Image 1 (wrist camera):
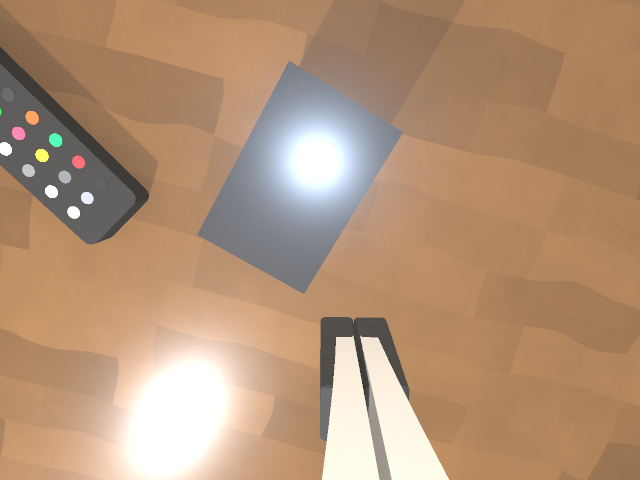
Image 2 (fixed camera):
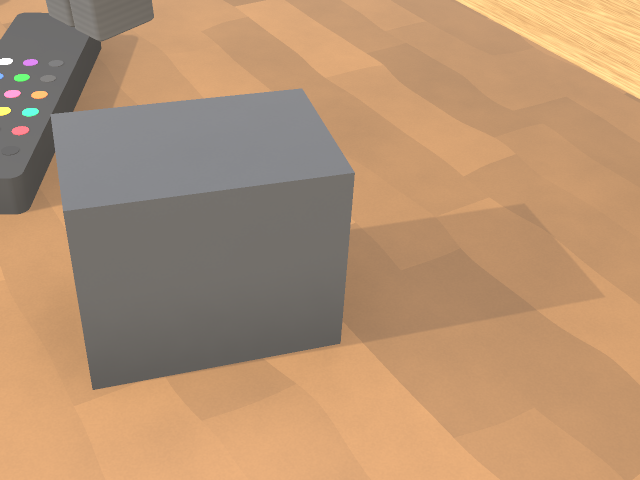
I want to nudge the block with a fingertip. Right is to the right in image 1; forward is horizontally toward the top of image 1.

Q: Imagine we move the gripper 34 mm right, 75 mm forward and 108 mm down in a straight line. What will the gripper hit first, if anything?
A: The block
